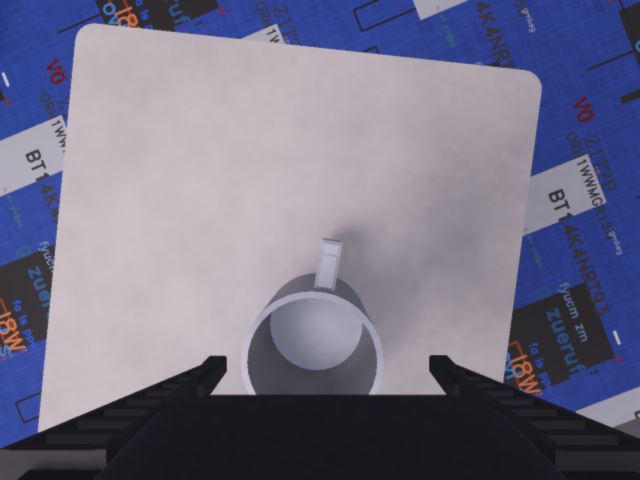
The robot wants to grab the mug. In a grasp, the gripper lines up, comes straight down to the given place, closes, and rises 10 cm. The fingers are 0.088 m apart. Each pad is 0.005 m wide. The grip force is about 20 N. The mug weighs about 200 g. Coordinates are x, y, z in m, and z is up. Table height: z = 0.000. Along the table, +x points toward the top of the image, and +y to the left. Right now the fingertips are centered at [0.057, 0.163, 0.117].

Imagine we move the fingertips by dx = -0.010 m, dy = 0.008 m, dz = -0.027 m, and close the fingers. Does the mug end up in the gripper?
No

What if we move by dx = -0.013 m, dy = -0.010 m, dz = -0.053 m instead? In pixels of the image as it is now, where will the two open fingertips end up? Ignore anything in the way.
[269, 352] and [419, 352]

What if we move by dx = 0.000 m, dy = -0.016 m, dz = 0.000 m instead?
[263, 363] and [465, 363]

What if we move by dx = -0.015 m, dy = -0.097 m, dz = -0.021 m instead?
[434, 379] and [614, 378]

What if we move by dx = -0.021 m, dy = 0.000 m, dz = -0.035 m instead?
[245, 379] and [409, 378]
